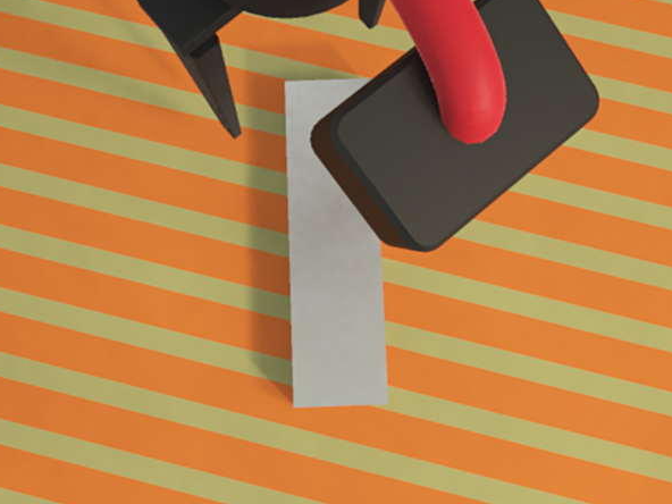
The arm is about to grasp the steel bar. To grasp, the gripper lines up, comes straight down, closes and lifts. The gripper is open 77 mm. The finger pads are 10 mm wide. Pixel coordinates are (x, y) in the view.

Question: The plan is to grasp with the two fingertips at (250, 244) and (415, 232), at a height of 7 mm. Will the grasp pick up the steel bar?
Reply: Yes.
